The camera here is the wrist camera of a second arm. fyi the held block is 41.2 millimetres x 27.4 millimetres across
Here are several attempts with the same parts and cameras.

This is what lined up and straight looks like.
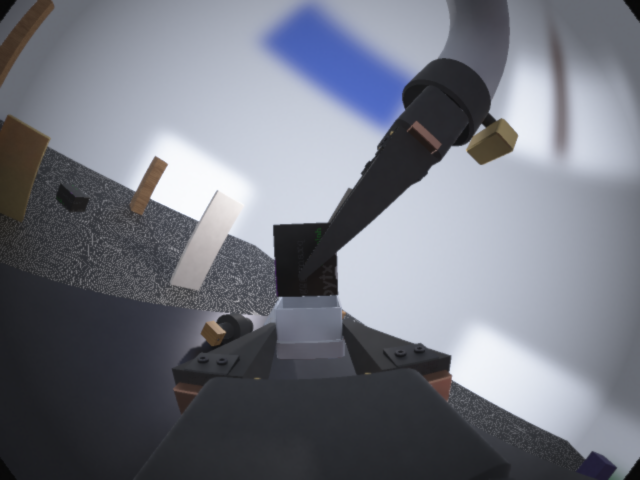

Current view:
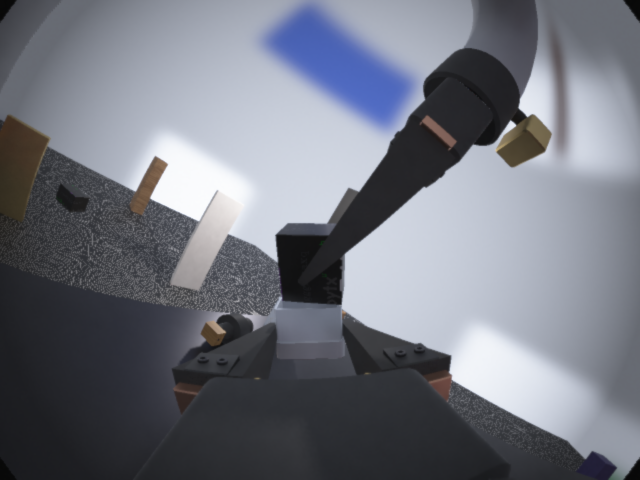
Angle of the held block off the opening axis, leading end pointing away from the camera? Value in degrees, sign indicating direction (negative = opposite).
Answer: 16.5

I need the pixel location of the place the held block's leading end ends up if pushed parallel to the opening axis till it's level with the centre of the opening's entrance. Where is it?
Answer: (315, 301)

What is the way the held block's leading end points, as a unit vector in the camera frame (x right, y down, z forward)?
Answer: [0.03, 0.95, 0.32]

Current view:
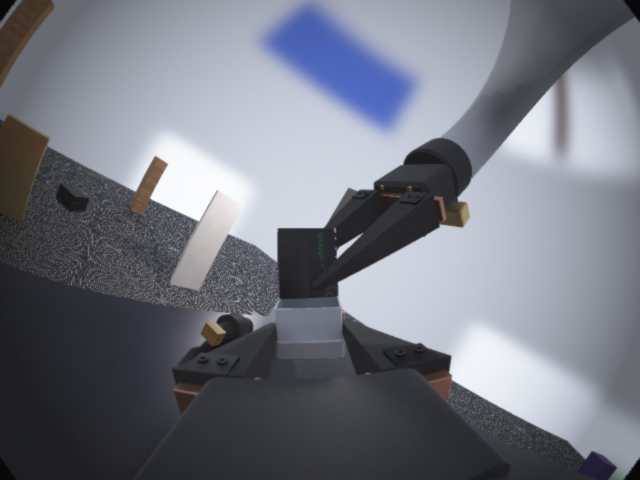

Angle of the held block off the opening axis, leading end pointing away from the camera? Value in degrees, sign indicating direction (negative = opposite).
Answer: -10.2

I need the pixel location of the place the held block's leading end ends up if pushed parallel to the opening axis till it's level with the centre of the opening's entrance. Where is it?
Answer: (306, 300)

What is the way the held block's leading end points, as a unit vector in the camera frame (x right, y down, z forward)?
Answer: [0.04, 0.99, -0.14]

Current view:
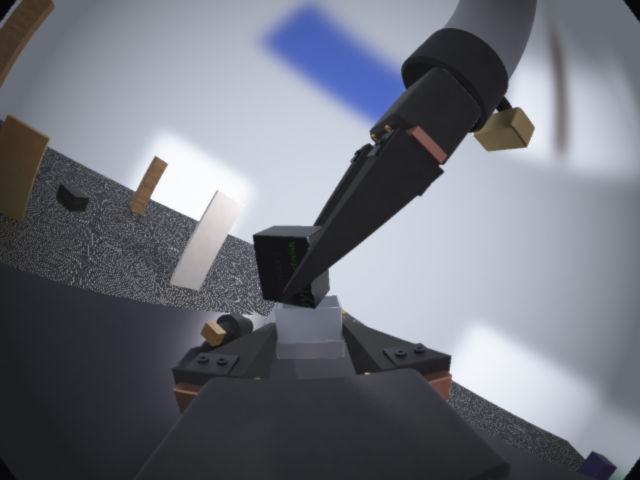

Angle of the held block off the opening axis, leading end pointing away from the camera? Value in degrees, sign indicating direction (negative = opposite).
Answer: 13.6

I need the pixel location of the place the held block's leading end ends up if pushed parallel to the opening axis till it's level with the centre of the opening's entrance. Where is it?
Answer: (297, 302)

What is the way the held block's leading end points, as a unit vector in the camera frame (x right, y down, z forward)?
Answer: [0.07, 0.96, 0.27]

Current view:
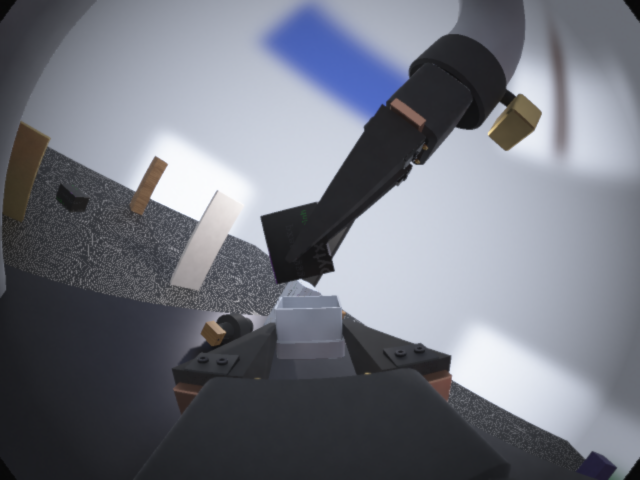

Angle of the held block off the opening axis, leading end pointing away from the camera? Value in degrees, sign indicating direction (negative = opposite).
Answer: -1.4

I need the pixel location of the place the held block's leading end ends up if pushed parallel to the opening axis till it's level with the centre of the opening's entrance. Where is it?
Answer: (308, 300)

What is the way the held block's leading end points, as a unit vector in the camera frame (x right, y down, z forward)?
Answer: [0.23, 0.97, 0.02]

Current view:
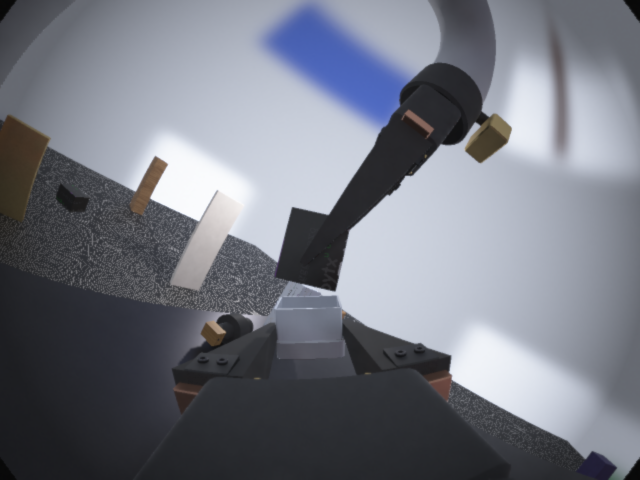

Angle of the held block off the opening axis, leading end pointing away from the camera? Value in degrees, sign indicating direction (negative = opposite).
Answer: -8.5

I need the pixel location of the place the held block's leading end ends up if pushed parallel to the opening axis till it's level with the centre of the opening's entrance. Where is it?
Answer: (307, 303)

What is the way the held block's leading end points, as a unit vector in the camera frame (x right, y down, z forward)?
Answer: [-0.23, 0.97, -0.12]
